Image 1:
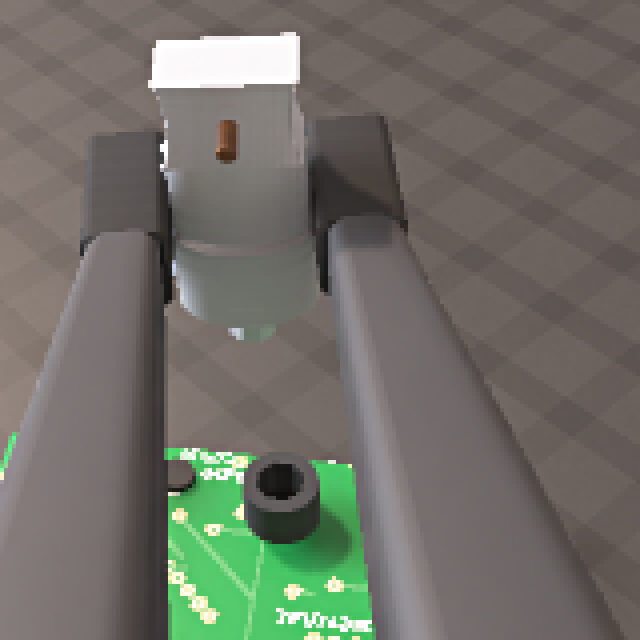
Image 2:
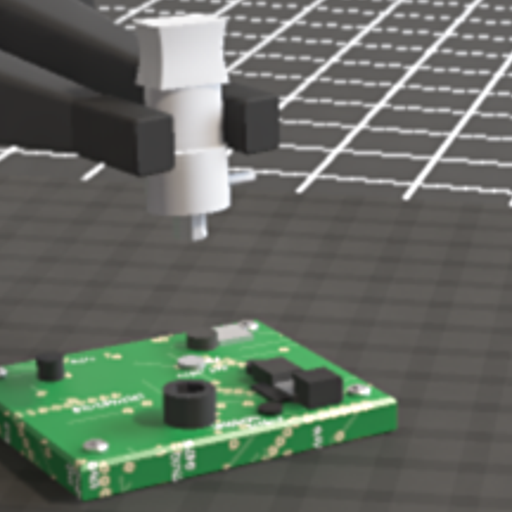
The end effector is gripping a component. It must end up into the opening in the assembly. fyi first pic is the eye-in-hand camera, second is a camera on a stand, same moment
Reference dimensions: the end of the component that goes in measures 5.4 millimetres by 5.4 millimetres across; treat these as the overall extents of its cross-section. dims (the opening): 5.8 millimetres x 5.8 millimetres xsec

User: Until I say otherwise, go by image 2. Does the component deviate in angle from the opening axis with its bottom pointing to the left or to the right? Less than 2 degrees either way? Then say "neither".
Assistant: neither
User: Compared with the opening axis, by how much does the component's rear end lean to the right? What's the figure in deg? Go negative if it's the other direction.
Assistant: -1
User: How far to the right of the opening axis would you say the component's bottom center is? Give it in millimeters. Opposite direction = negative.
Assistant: 1.1
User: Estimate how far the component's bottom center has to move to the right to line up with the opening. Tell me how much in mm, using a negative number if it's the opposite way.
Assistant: -1.1
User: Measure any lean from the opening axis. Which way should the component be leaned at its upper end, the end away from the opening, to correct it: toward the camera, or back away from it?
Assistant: Toward the camera
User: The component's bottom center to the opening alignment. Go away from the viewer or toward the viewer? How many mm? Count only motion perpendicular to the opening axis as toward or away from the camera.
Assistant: 1.9 mm toward
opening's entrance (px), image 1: (280, 481)
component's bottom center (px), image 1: (253, 325)
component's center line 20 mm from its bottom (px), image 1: (239, 199)
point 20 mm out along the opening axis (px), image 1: (273, 371)
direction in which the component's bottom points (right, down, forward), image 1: [0.13, 0.75, 0.65]
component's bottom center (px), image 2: (189, 237)
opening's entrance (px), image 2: (189, 388)
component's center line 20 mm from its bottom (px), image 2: (184, 126)
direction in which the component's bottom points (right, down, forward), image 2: [-0.04, 0.92, 0.38]
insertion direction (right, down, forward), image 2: [-0.06, 0.90, 0.42]
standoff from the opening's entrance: 28.6 mm
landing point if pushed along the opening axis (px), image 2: (195, 384)
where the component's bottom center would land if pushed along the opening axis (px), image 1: (264, 486)
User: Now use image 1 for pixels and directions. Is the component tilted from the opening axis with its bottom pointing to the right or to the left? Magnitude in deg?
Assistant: 1 degree right
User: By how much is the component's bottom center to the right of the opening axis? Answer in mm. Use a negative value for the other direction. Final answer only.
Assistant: -2.0
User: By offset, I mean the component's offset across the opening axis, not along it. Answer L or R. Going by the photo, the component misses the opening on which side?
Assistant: L
